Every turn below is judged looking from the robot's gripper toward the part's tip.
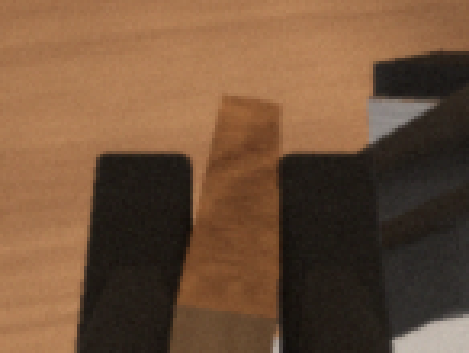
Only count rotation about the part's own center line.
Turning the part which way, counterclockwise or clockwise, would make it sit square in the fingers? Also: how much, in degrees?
7.6° counterclockwise
